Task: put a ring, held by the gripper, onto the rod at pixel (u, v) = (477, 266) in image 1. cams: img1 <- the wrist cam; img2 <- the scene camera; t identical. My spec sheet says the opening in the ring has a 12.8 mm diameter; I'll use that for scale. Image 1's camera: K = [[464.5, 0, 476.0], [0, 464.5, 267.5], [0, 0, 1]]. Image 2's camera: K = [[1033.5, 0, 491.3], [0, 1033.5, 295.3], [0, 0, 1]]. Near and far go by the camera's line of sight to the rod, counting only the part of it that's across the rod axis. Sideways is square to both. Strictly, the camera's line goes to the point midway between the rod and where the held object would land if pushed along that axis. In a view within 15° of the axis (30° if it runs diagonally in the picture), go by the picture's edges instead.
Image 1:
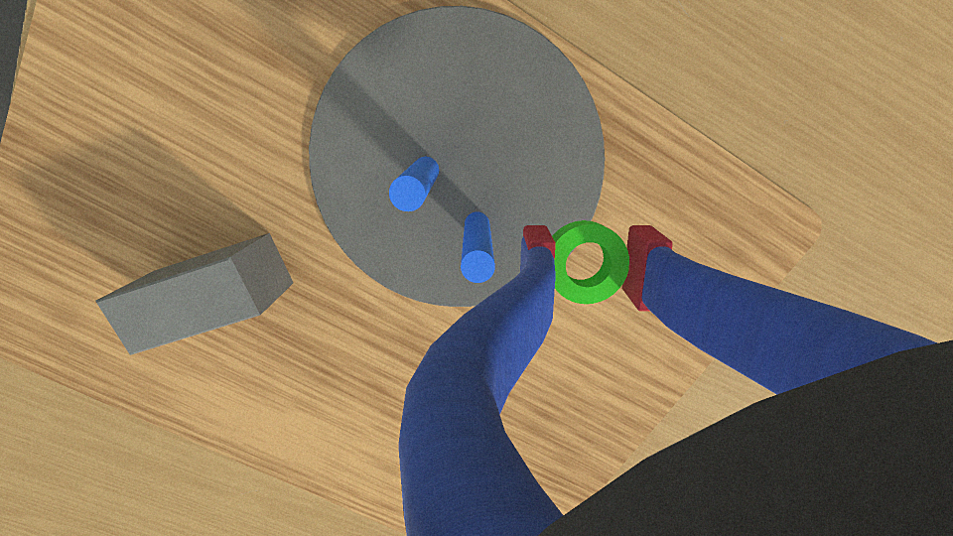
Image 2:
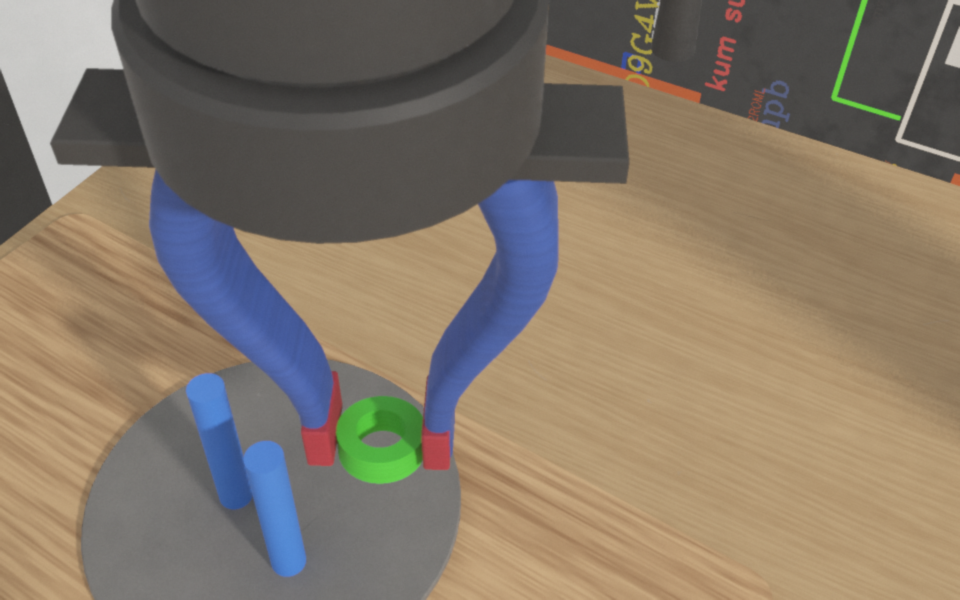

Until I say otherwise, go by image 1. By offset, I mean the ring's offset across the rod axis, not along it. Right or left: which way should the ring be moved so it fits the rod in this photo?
left
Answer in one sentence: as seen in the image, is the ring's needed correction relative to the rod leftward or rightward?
Its needed correction is leftward.
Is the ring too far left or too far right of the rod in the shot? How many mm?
Right, 29.9 mm
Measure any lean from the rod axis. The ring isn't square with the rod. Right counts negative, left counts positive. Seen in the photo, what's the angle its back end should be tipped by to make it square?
2.4°
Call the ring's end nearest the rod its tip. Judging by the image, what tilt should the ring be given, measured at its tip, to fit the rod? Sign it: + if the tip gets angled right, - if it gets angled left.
2.4°
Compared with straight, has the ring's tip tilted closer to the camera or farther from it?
Farther from the camera.
